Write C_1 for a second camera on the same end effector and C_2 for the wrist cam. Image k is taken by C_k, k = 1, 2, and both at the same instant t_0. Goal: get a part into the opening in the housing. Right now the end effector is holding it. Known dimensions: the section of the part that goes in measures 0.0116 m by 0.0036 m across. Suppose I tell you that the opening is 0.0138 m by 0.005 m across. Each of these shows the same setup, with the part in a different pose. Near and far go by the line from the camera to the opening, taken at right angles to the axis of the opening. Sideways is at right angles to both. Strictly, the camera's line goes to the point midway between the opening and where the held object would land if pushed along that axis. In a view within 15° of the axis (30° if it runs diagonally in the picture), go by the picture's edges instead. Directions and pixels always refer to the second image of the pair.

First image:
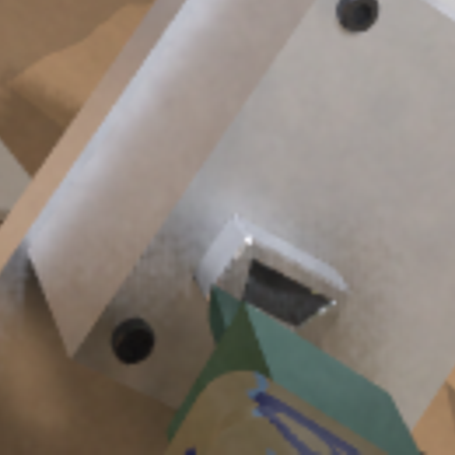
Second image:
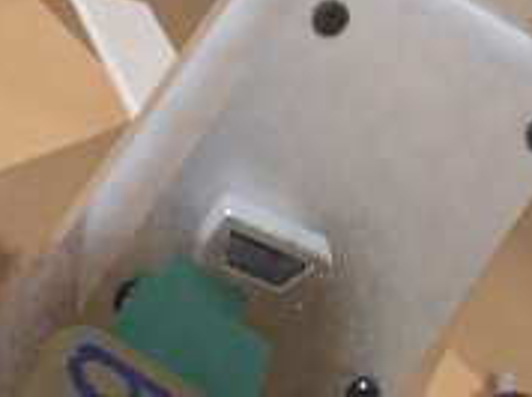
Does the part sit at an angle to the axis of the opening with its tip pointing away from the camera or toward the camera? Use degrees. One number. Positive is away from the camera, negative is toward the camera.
+13
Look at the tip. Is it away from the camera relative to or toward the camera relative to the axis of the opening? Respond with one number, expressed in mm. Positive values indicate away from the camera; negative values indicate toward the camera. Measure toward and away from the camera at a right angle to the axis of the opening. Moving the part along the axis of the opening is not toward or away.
-4.0

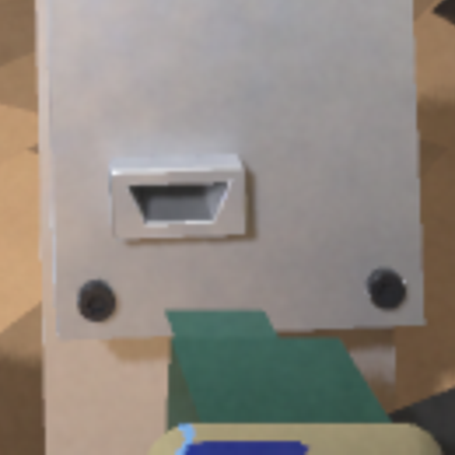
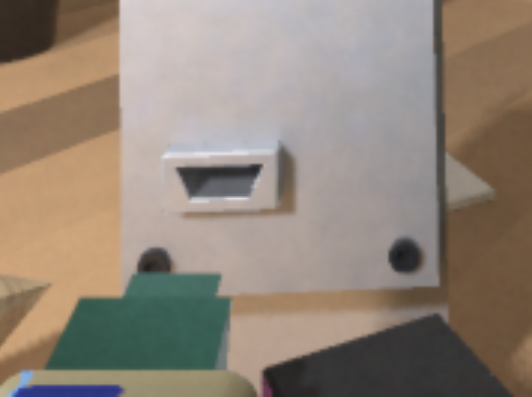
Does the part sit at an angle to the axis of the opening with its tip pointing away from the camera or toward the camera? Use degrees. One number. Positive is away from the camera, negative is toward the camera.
+2
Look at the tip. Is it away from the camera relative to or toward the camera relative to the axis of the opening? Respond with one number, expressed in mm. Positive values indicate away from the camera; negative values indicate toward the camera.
+1.7
